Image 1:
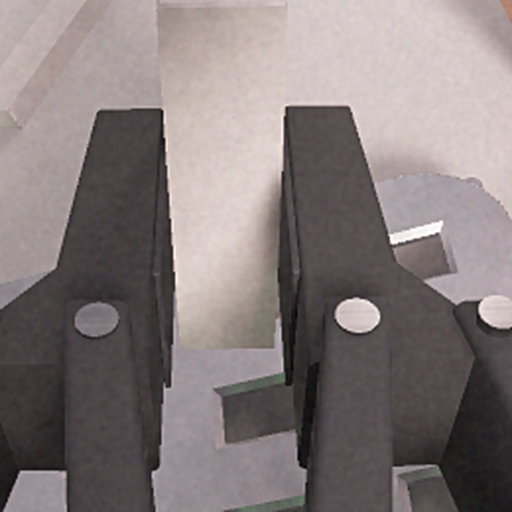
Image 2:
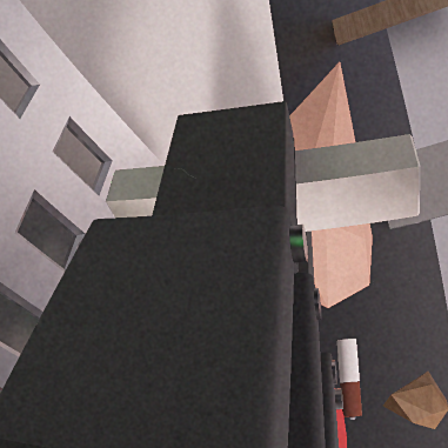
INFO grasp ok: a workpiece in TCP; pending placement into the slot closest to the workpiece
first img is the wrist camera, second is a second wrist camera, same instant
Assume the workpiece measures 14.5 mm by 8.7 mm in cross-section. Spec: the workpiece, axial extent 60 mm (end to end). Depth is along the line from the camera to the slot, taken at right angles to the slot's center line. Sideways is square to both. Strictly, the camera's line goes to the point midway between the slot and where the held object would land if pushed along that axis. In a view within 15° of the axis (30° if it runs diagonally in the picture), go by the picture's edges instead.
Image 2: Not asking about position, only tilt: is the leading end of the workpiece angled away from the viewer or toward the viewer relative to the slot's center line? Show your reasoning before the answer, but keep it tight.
If it were straight, the workpiece would be seen about 49° from end-on
It's seen about 66° from end-on
Its back end leans 66 - 49 = 17° away from the viewer, so its leading end points toward the viewer
Answer: Toward

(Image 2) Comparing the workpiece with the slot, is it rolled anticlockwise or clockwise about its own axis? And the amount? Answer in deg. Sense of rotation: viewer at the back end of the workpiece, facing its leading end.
3 degrees clockwise

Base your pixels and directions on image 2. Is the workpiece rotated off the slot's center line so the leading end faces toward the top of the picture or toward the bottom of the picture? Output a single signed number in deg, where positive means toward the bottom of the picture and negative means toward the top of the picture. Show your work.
Leading end at (121, 208)
50 mm back along its center line: (363, 183)
If it were straight, that would be at (346, 153)
The difference has a component of 34.7 px toward the bottom of the picture
At about 5.47 px/mm, that's 34.7 / 5.47 = 6.3 mm
Its back end leans asin(6.3 / 50) = 7° that way, so its leading end points toward the top of the picture
Answer: -7

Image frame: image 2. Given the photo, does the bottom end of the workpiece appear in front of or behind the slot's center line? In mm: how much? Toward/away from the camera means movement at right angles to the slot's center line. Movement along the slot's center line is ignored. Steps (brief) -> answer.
Image 2: leading end at (121, 208), slot at (51, 233)
Image 1: leading end at (227, 329), slot at (263, 407)
Let g be the gap along the axis, d the offset away from image 2's camera, and s the offset downward in image 2
s ≈ -2.7 mm
In image 2 it looks 15.6 mm out along the axis: 0.66 g + 0.75 d + 0.01 s = 15.6
In image 1 it looks 1.6 mm across the axis (right is positive): 0.94 d + 0.35 s = 1.6
Solving: g = 20.6 mm, d = 2.7 mm
Answer: 2.7 mm behind

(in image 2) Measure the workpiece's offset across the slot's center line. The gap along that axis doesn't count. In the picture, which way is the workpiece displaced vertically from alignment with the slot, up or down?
Up
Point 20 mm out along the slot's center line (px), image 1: (228, 351)
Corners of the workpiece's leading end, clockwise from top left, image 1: (184, 311), (269, 309), (271, 347), (183, 349)
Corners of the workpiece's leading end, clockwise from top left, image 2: (113, 172), (136, 214), (129, 242), (105, 201)
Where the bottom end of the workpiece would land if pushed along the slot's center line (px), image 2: (58, 220)
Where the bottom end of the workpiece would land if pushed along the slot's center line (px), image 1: (262, 388)

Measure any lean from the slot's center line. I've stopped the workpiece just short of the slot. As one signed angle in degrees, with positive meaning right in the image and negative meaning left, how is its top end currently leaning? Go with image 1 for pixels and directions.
19°
